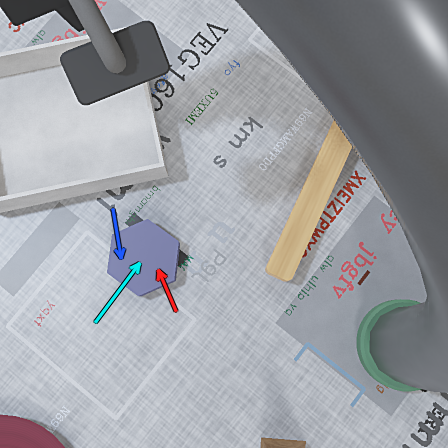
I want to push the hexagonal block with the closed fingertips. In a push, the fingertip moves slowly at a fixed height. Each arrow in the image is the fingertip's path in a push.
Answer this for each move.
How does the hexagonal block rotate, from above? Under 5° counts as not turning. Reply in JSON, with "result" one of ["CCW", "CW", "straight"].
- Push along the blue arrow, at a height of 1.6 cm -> {"result": "CCW"}
